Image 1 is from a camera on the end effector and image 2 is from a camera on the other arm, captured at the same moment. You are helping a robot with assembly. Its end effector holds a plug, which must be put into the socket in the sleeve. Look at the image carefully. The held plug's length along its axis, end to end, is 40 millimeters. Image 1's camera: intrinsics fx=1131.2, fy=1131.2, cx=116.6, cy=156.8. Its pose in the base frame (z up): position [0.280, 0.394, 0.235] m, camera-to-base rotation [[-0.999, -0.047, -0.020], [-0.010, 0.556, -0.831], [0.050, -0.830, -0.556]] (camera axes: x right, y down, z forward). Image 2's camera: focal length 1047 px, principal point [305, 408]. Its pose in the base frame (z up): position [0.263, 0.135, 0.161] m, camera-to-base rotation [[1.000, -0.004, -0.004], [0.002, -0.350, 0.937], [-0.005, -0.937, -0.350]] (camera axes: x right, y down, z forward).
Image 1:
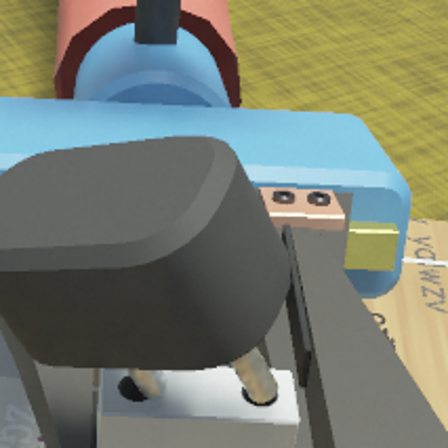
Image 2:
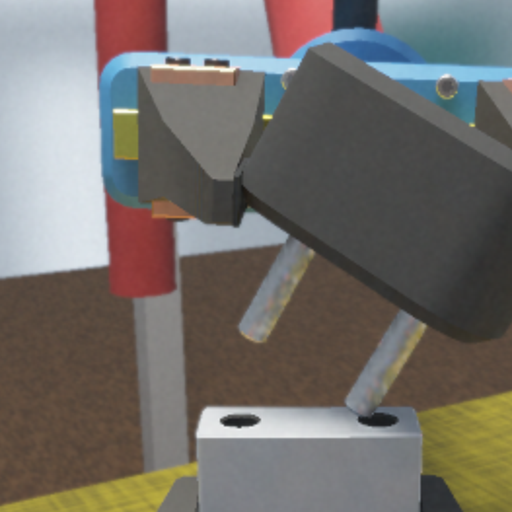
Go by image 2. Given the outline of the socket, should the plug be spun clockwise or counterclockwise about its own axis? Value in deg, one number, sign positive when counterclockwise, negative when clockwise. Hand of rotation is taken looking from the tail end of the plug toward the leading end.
+26
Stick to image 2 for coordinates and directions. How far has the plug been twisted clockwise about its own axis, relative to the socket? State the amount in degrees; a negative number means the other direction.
+26
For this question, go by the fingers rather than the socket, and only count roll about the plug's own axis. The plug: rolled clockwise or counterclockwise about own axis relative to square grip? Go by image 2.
clockwise
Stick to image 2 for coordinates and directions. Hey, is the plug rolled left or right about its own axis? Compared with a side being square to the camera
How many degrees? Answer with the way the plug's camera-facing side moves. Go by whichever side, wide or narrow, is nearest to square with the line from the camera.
17 degrees left
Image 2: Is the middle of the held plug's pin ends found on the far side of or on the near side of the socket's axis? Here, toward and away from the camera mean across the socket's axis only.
far side
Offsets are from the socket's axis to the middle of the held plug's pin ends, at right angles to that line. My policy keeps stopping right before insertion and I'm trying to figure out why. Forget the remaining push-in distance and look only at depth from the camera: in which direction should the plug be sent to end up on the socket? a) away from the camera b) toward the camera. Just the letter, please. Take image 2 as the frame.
b
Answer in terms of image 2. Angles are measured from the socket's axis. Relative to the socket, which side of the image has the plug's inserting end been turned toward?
Left
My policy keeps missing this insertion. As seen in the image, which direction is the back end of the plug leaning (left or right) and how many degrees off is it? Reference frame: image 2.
Right, 29 degrees
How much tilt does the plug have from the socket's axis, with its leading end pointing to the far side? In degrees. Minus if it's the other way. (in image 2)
+1
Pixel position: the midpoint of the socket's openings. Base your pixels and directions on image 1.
[198, 390]
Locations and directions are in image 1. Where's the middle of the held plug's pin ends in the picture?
[209, 390]
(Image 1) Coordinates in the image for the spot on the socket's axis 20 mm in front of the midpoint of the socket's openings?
[211, 292]
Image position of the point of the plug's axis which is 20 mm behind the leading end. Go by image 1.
[150, 298]
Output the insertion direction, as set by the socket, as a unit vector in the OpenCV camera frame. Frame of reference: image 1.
[-0.05, 0.82, 0.57]
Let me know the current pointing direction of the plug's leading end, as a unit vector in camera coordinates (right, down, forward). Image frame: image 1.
[0.45, 0.74, 0.50]
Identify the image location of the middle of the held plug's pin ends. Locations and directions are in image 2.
[302, 373]
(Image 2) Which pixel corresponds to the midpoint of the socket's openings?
[309, 420]
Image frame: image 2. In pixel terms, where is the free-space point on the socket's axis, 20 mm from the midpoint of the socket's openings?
[308, 277]
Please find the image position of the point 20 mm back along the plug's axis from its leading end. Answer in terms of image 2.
[374, 250]
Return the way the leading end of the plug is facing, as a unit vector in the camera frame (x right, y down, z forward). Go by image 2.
[-0.49, 0.82, 0.30]
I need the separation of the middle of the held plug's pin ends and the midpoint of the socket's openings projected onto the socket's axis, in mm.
5.2
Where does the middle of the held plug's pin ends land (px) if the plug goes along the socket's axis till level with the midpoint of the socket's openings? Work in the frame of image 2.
[302, 408]
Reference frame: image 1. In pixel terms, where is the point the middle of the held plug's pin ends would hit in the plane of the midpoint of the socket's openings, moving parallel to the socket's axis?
[205, 414]
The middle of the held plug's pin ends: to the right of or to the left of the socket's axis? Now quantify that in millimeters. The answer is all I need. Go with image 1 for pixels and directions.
1.6 mm right
